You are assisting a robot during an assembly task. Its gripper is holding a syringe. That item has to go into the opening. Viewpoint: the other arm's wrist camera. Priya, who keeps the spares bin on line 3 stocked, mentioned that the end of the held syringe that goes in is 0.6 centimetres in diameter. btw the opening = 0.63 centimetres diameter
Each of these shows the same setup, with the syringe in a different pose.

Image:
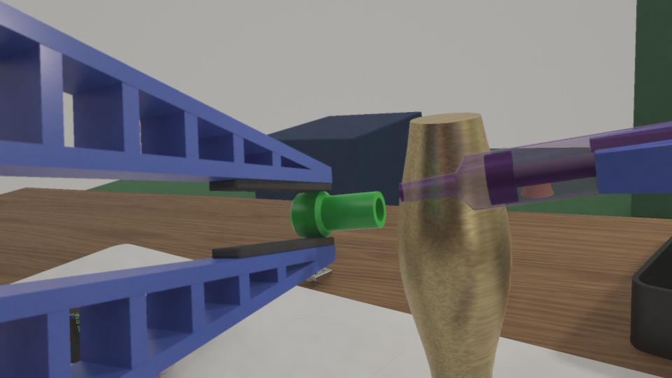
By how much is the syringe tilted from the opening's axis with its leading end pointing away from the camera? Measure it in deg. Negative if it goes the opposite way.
-4

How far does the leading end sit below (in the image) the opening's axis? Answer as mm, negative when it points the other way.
-3.8

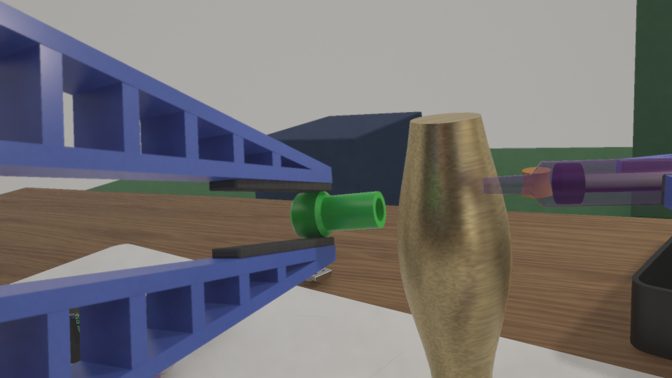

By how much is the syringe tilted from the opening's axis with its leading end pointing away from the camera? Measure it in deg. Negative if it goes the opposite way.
-16

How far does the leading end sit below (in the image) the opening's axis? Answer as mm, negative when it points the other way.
-4.2
